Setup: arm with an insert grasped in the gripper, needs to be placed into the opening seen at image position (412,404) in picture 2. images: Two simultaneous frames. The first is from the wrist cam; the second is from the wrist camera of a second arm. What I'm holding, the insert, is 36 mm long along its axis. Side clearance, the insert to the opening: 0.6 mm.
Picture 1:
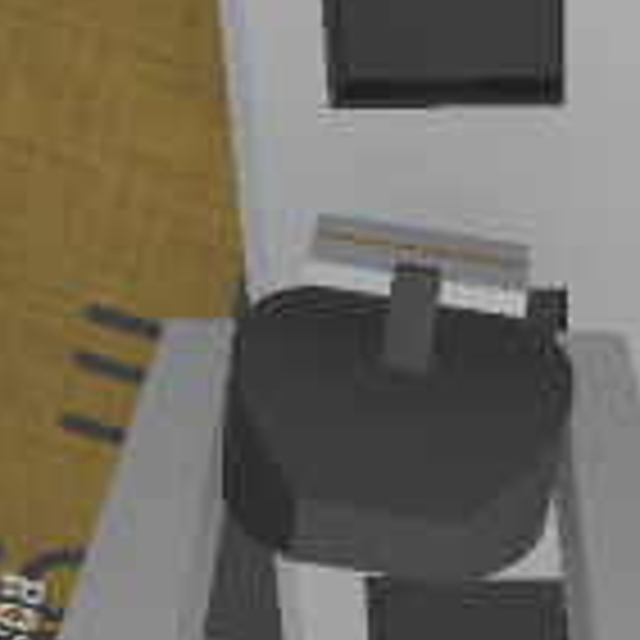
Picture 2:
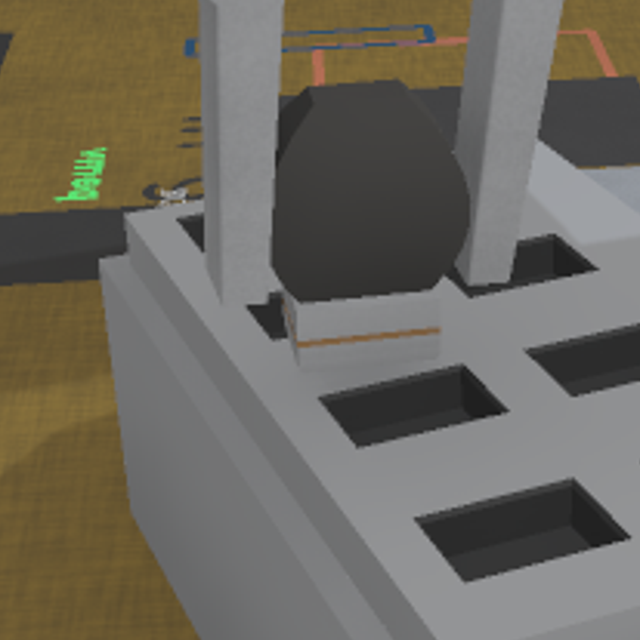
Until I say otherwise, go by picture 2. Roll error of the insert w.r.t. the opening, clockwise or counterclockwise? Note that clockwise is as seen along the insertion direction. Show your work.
Across its tip, its midline runs from (294, 350) to (426, 337)
Matched to the opening, that would run from (297, 357) to (422, 331)
So it's rolled about 11° clockwise
=> clockwise
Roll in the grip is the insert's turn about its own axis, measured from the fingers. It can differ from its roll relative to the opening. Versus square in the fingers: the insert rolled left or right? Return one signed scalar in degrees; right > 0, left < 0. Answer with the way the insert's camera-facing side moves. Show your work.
Across its tip, its midline runs from (294, 350) to (426, 337)
Square in the fingers, that would run from (296, 354) to (424, 333)
So it's rolled about 6° left
=> -6
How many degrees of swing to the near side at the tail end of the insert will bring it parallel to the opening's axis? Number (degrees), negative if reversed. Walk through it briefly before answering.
Tip at (360, 343)
30 mm back along its center line: (357, 139)
If it were straight, that would be at (349, 133)
The difference has a component of 5.1 px to the near side
At about 2.88 px/mm, that's 5.1 / 2.88 = 1.8 mm
Its tail end leans asin(1.8 / 30) = 3° that way, so its tip points to the far side
=> -3
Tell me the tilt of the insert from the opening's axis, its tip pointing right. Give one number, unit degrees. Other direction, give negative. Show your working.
Tip at (360, 343)
30 mm back along its center line: (357, 139)
If it were straight, that would be at (349, 133)
The difference has a component of 8.5 px right
At about 7.94 px/mm, that's 8.5 / 7.94 = 1.1 mm
Its tail end leans asin(1.1 / 30) = 2° that way, so its tip points left
=> -2
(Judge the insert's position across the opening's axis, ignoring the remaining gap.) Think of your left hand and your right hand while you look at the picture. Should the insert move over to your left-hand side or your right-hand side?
It should move over to the right-hand side.
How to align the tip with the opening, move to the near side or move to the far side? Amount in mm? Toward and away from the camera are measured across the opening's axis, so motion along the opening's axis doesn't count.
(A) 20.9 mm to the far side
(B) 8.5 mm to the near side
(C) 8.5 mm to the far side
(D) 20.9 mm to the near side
B
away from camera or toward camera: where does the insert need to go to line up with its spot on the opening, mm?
toward camera, 8.5 mm
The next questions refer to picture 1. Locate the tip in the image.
(416, 286)
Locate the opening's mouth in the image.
(456, 359)
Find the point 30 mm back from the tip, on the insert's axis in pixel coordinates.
(384, 486)
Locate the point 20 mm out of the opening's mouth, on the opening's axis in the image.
(440, 472)
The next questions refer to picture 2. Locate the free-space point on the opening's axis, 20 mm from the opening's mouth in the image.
(406, 266)
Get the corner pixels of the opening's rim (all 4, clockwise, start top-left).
(322, 398), (460, 366), (503, 411), (360, 445)
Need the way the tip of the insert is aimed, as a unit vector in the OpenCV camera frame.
[0.00, 0.84, 0.55]
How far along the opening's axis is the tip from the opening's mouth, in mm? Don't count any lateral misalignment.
4.9 mm
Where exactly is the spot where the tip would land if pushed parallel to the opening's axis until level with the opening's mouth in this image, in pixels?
(362, 376)
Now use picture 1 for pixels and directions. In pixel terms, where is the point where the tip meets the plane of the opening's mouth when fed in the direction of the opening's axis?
(420, 263)
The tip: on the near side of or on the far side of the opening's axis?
near side
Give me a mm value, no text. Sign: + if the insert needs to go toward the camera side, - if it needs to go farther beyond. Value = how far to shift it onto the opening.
-9.5
